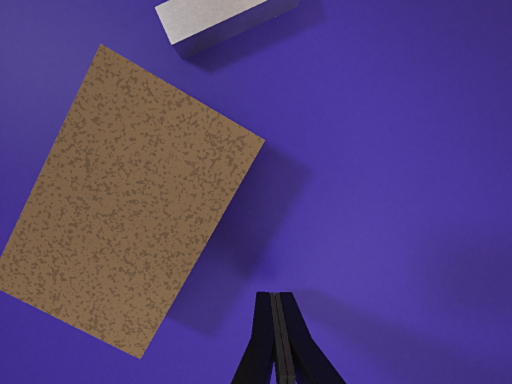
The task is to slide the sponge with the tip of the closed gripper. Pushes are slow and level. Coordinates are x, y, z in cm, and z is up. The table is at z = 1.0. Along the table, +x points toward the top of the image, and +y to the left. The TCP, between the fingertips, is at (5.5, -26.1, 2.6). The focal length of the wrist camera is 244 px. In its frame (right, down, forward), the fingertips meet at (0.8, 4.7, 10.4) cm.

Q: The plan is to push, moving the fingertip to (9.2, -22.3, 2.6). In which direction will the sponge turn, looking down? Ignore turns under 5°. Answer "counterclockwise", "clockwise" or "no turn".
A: counterclockwise

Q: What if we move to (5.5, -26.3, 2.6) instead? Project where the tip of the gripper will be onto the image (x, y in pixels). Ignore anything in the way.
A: (279, 302)

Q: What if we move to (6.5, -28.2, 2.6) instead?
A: (325, 277)

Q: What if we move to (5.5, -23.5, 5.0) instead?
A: (199, 344)

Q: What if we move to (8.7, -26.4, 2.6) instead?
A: (282, 229)
